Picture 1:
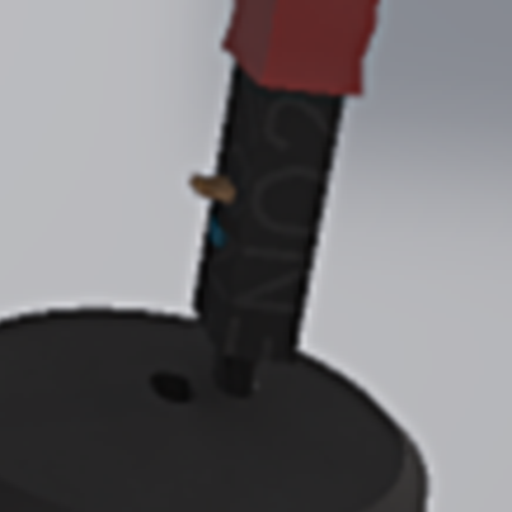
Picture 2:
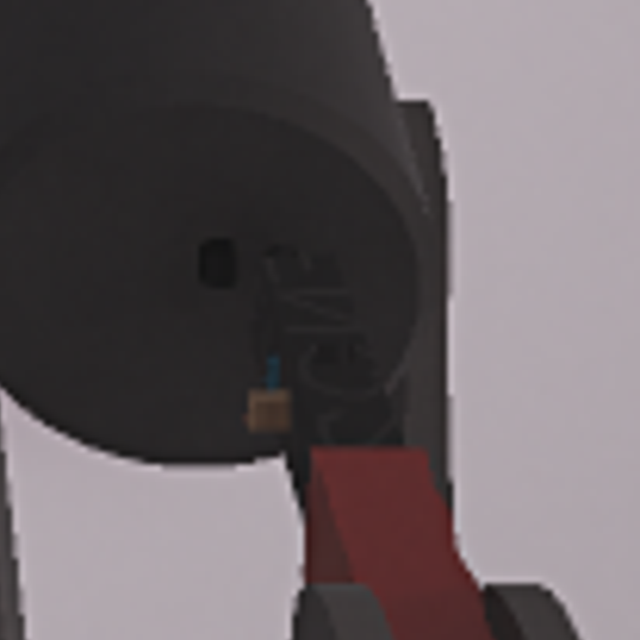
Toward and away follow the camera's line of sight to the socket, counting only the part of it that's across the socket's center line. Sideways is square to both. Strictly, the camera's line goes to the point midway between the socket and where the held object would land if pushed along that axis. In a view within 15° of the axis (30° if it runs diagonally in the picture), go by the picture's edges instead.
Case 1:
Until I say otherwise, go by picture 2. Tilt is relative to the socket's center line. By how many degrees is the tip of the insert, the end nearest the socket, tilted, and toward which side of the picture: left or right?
6° to the left
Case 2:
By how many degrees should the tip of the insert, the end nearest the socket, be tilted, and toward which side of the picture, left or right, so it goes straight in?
6° to the right
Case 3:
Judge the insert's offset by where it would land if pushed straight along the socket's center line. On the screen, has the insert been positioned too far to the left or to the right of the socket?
It has been positioned too far to the right.
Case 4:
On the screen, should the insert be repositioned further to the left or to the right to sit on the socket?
It should be repositioned further to the left.
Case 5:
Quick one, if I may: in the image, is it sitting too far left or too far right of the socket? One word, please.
right
